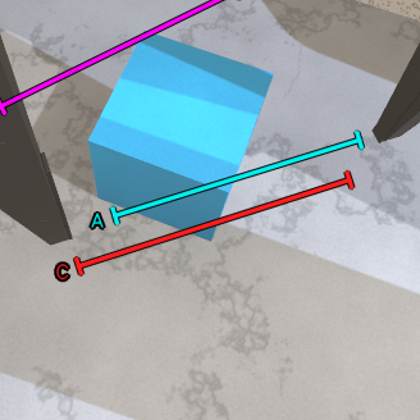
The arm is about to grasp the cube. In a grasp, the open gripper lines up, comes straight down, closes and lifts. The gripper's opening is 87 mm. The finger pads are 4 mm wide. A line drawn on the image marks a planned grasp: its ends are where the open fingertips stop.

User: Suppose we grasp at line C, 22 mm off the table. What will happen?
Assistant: A finger catches its edge, and pushes it aside.
